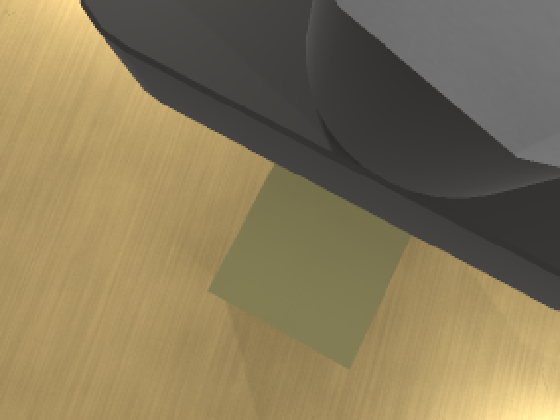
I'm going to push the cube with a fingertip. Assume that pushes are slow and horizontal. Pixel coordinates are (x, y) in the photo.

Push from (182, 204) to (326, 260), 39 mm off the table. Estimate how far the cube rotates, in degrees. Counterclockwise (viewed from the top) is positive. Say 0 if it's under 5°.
0
